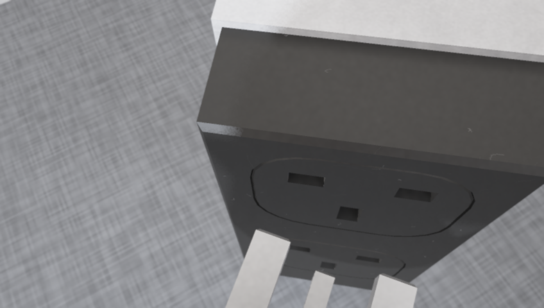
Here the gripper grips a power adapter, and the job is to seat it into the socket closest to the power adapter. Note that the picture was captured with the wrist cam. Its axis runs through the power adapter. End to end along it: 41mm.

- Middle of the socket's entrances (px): (353, 203)
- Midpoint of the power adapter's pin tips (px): (327, 268)
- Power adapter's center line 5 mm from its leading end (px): (320, 293)
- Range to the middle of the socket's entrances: 10.2 cm
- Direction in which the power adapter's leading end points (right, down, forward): [0.35, -0.85, 0.40]
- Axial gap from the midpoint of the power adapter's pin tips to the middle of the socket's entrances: 16.5 mm
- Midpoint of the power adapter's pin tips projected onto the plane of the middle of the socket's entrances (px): (336, 188)
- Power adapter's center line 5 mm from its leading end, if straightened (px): (325, 295)

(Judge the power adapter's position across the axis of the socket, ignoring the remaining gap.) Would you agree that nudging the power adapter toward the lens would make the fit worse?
Yes

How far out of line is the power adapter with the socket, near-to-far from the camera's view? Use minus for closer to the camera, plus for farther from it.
-7.4 mm

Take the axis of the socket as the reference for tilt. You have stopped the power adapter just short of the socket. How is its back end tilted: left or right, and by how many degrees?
Left, 11°

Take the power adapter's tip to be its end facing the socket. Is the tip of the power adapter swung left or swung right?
It's swung right.
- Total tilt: 11°
